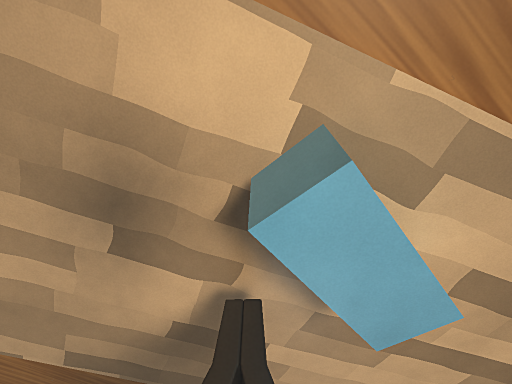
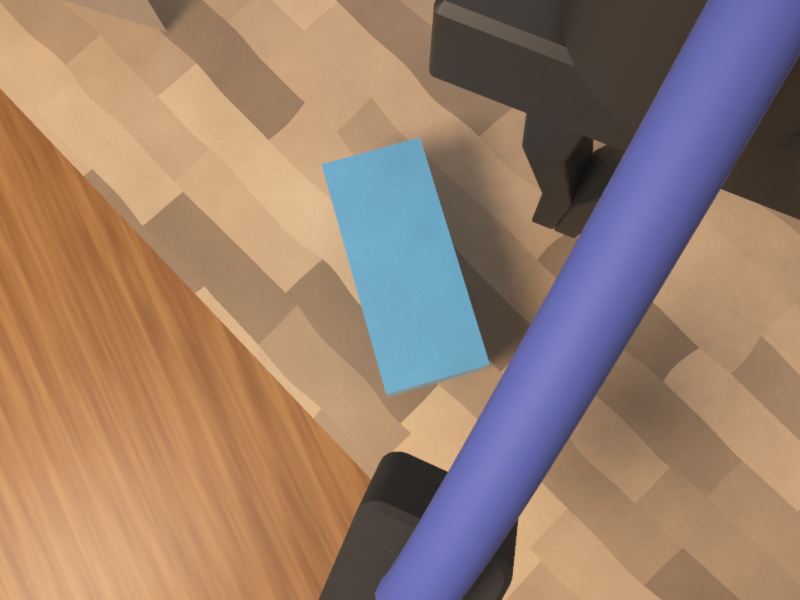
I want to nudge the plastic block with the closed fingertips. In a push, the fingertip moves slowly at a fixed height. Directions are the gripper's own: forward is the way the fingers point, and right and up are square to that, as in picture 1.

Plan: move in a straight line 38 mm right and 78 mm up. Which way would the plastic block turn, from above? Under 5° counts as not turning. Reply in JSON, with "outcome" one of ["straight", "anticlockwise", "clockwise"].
{"outcome": "clockwise"}

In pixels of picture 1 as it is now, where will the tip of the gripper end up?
(338, 177)

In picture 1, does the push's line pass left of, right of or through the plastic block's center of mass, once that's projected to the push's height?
Left of it

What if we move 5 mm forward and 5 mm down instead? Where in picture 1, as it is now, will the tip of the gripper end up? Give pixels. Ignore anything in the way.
(245, 311)

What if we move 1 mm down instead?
(244, 315)

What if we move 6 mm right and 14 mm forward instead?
(256, 291)

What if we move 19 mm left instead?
(207, 313)

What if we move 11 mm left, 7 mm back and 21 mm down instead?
(224, 351)
